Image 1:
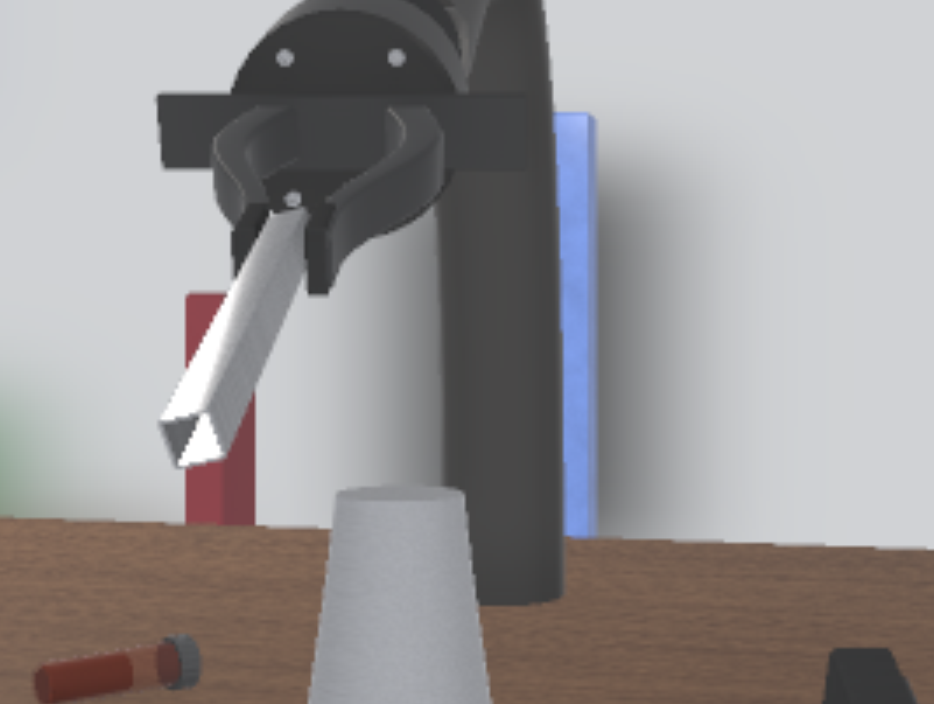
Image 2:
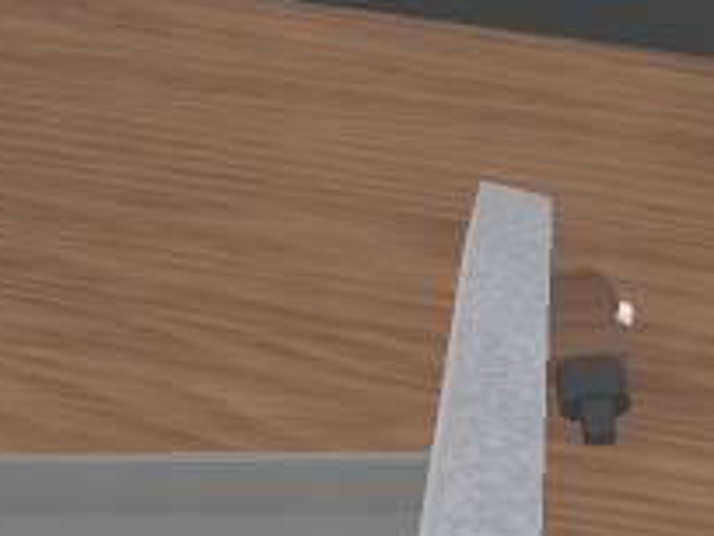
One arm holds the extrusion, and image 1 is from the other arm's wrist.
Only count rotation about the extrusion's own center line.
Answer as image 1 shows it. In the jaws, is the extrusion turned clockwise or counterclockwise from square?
counterclockwise
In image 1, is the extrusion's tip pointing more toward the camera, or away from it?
toward
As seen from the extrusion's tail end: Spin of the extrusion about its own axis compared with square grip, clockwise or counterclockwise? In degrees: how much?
clockwise, 14 degrees
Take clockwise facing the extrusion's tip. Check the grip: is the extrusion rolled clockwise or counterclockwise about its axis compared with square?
counterclockwise
